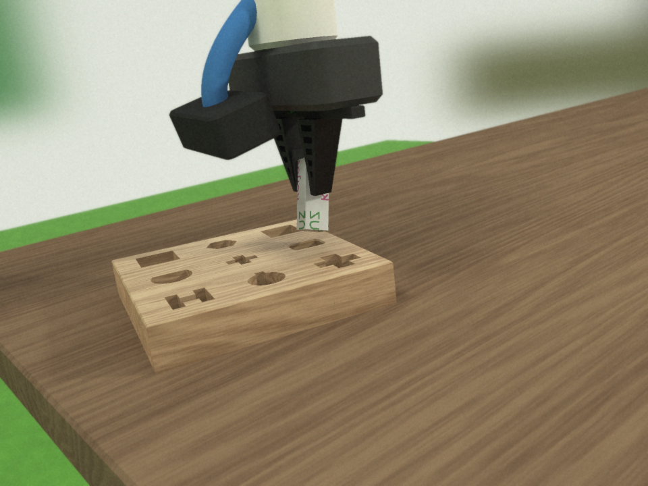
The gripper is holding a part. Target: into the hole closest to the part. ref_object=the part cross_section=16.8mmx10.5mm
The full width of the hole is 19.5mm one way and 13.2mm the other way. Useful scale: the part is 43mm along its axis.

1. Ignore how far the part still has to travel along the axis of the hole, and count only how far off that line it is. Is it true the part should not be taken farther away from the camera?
No

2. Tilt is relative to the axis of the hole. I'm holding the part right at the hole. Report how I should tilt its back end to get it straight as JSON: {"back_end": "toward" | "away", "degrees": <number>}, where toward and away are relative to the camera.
{"back_end": "toward", "degrees": 20}

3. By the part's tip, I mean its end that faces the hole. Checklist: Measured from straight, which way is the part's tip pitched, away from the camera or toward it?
The tip is pitched 20° toward the camera.

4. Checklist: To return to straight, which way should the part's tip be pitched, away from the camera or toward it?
The tip should be pitched 20° away from the camera.

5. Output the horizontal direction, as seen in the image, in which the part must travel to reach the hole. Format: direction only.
left

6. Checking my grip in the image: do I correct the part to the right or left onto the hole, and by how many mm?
Left, 4.7 mm

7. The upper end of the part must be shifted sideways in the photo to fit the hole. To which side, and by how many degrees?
Left, 8°
